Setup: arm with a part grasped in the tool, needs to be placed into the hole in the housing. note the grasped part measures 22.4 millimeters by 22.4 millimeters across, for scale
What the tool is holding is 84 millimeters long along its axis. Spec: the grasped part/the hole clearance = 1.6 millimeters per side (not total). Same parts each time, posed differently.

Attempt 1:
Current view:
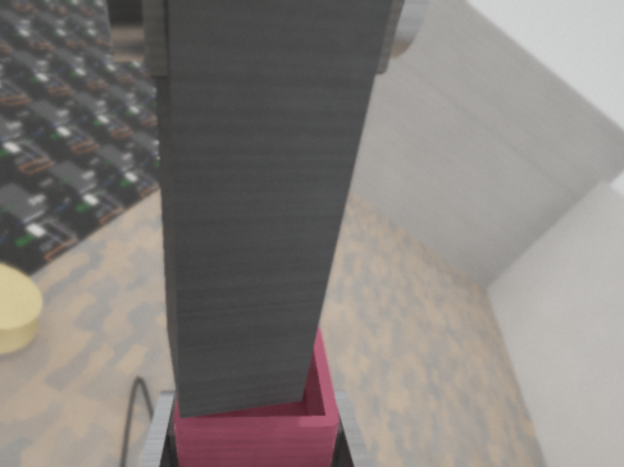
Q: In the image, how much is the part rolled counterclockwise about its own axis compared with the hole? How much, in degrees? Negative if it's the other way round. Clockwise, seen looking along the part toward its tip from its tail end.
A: 12

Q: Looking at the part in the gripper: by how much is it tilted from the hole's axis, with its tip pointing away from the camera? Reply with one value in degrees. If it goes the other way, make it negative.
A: 5

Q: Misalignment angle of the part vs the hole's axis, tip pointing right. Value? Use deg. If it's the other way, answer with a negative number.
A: -3

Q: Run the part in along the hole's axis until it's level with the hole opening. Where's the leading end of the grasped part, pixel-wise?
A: (231, 377)

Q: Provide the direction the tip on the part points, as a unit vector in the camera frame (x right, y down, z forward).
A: [-0.12, 0.75, 0.65]

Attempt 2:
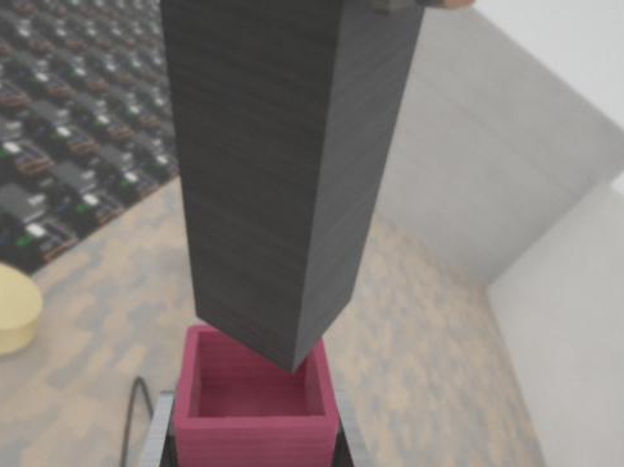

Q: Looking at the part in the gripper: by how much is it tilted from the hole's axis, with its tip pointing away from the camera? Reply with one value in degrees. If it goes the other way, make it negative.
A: 14

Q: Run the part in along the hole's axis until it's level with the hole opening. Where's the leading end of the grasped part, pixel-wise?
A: (273, 353)

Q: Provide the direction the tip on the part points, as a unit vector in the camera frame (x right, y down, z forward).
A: [-0.07, 0.64, 0.77]

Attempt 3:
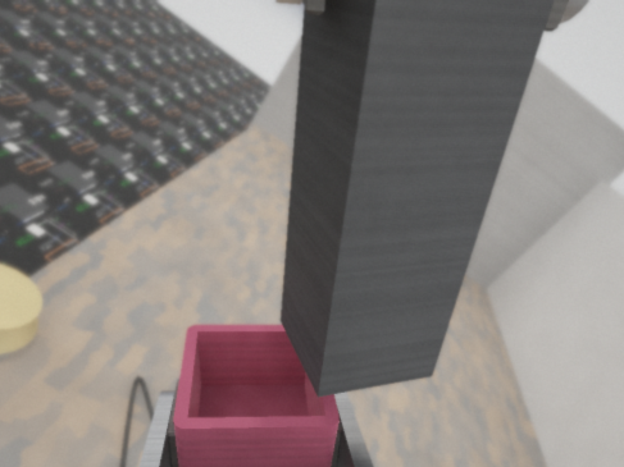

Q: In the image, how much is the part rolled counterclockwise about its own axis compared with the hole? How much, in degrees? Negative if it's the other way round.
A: 13

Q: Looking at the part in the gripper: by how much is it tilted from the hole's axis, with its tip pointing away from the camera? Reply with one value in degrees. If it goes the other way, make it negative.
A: -1

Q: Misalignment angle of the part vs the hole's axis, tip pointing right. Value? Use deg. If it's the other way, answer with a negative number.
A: 0

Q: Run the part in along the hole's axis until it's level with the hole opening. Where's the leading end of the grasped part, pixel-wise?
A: (346, 379)

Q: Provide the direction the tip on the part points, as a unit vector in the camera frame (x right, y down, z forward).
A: [-0.07, 0.81, 0.58]

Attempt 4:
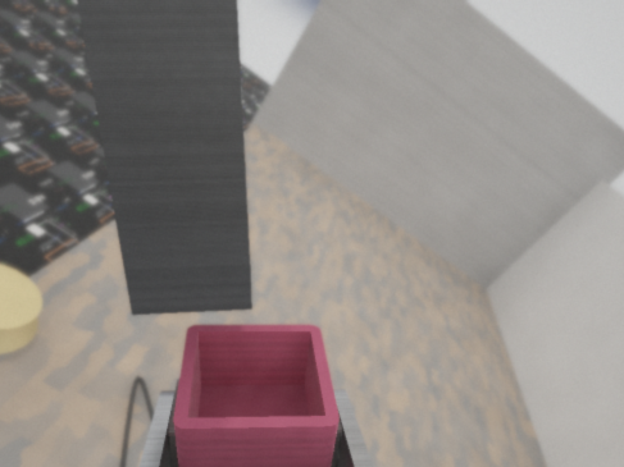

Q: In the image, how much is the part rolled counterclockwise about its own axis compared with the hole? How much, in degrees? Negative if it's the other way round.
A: 0

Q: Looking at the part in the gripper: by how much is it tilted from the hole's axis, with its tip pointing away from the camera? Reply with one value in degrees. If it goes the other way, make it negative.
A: -10

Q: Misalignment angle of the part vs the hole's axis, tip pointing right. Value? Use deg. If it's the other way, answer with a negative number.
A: 3

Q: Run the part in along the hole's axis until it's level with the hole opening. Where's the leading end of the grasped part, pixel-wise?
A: (200, 334)

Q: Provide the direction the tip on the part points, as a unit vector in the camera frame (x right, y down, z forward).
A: [0.02, 0.89, 0.45]

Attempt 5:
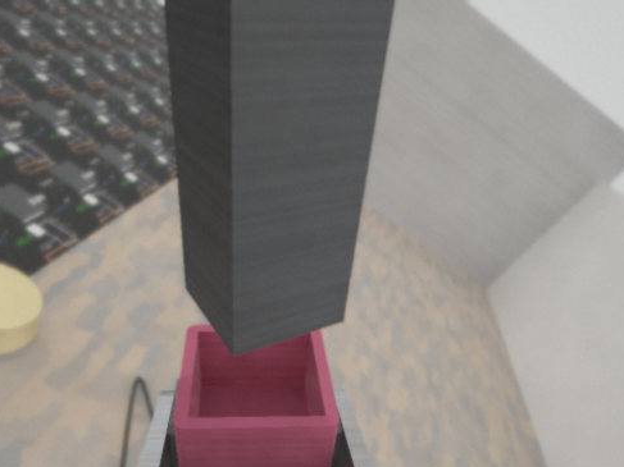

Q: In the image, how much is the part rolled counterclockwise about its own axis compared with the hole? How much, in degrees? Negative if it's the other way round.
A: 26

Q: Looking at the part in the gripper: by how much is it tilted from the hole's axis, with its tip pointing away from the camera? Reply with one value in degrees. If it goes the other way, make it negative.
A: 0

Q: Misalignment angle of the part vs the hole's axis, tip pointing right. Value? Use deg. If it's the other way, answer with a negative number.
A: 0

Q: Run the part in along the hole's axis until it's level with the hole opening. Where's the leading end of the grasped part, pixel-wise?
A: (260, 363)

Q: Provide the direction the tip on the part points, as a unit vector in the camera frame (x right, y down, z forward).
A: [-0.06, 0.81, 0.59]

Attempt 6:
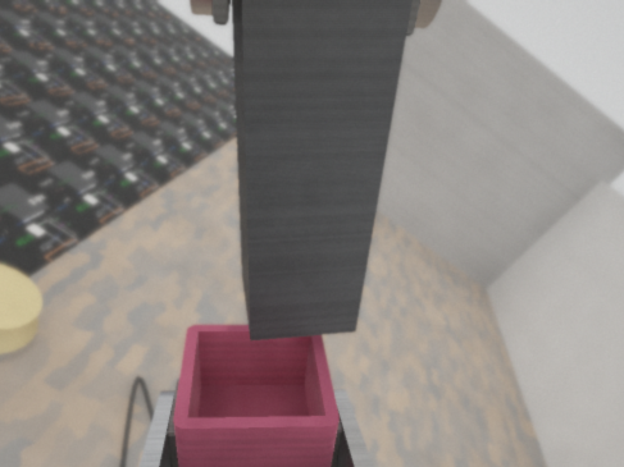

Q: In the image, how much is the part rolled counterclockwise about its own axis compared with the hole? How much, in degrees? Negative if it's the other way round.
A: 5

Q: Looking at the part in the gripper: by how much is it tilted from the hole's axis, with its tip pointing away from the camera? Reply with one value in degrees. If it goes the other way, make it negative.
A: 5

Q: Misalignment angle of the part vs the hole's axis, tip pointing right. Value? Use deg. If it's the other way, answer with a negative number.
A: 2

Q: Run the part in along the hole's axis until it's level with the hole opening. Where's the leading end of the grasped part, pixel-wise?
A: (293, 323)

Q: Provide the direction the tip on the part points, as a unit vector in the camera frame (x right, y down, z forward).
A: [-0.03, 0.75, 0.66]

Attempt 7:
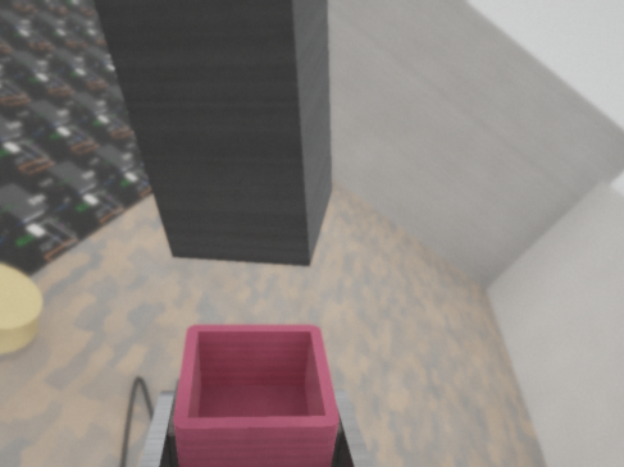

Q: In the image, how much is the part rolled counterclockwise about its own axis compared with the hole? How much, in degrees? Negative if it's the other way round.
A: -17

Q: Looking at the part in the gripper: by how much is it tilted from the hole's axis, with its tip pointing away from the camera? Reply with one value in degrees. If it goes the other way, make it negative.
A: 7

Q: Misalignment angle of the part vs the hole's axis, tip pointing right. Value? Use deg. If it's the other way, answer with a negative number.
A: 9

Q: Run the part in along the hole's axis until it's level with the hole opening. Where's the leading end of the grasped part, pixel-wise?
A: (253, 362)

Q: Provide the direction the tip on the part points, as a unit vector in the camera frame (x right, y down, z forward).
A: [0.09, 0.72, 0.69]
